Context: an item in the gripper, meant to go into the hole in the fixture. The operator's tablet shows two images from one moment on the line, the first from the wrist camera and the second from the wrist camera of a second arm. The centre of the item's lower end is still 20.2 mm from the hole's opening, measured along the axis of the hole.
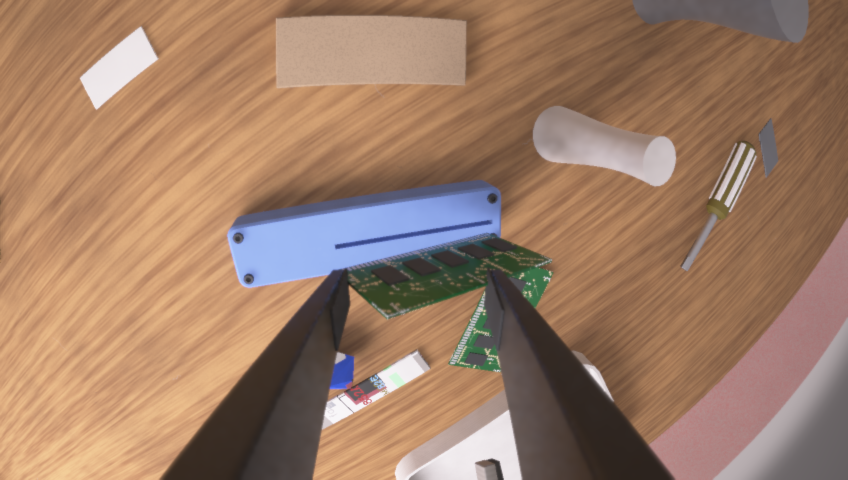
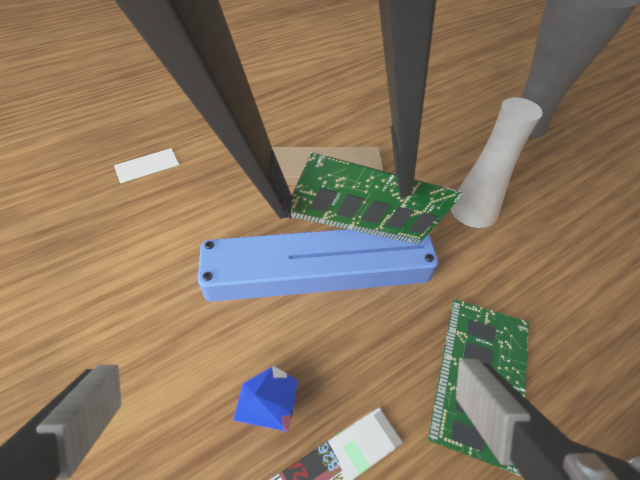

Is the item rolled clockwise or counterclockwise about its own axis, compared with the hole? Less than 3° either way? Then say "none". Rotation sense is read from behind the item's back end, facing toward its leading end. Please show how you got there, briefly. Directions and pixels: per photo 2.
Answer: Across its leading end, its midline runs from [287, 215] to [416, 243]
Matched to the hole, that would run from [287, 219] to [414, 239]
So it's rolled about 4° clockwise
Final answer: clockwise
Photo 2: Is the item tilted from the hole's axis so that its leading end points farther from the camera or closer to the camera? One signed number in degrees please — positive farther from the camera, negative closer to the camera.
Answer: -6
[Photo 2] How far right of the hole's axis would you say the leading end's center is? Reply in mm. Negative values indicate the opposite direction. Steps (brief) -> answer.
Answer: Leading end at [354, 230], hole at [358, 251]
Gap along the axis ≈ 20.2 mm
Pushed straight in, it lands at [351, 252]
Its miss has a component of 6.3 px left
Scale that way ≈ 1.75 px/mm
Offset = 6.3 / 1.75 = 3.6 mm
Final answer: -3.6
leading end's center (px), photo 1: [419, 250]
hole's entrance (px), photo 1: [416, 233]
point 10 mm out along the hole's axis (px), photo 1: [422, 241]
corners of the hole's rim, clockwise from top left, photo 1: [336, 244], [490, 219], [490, 224], [337, 249]
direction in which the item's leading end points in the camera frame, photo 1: [-0.55, -0.29, 0.79]
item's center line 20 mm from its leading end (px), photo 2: [371, 205]
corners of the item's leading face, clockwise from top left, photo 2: [287, 214], [415, 242], [416, 244], [287, 216]
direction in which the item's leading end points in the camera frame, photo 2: [-0.35, 0.60, 0.72]
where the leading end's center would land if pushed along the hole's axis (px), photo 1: [409, 235]
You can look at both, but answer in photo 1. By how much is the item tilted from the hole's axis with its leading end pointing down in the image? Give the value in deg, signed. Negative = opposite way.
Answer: +1
